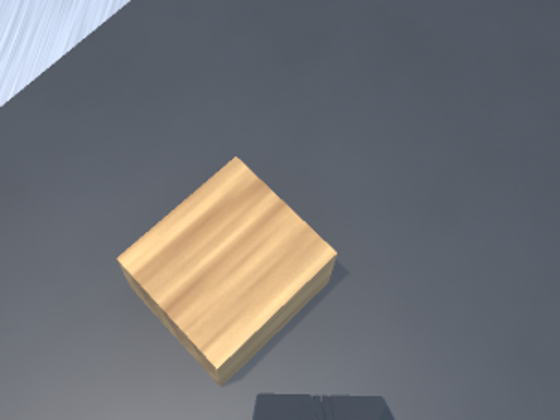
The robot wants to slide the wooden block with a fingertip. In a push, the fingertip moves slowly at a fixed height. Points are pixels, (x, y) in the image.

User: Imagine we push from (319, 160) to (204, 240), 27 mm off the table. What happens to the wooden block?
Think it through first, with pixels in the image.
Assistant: In the image, it goes mostly left.
The center of mass is at (228, 271). Projected to the push's height, it's at (227, 263).
The push's line passes above the center of mass.
Pushing left, above the center of mass, turns it counterclockwise.
Answer: It slides, and turns counterclockwise by about 40° (seen from above).
